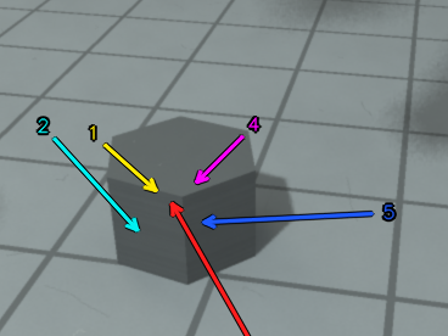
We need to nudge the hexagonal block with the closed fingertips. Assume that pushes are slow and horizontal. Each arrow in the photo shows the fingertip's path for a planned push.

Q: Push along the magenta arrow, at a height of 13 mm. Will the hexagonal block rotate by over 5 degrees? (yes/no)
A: no
